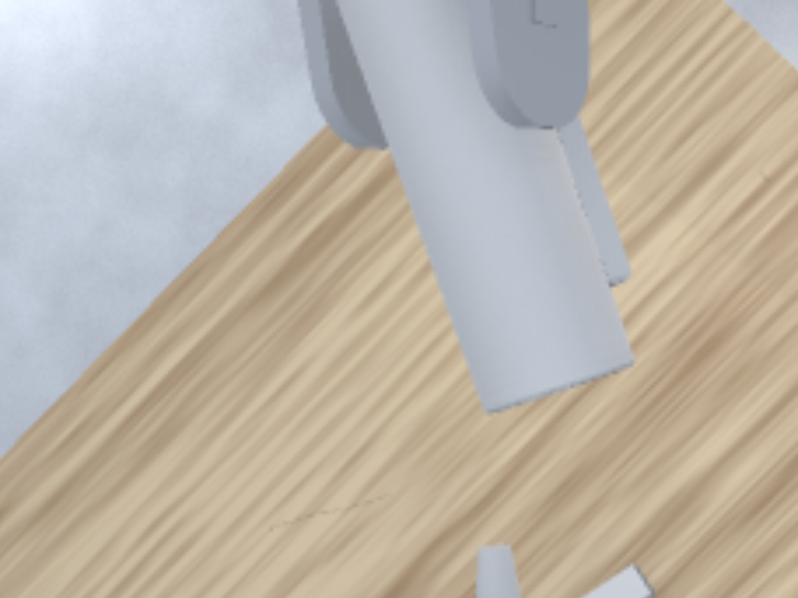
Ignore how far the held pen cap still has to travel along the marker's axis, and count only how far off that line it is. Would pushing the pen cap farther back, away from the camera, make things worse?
Yes
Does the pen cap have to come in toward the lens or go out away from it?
in
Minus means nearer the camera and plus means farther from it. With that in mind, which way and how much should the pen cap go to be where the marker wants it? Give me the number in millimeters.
-3.2 mm
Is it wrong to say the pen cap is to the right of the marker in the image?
No
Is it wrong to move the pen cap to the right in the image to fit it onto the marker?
Yes
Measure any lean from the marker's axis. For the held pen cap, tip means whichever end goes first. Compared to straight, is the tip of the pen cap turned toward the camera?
Yes
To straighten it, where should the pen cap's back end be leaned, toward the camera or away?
It should be leaned toward the camera.
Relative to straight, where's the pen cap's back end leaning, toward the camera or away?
It's leaning away from the camera.
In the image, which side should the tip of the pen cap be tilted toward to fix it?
Left
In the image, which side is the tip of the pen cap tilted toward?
Right
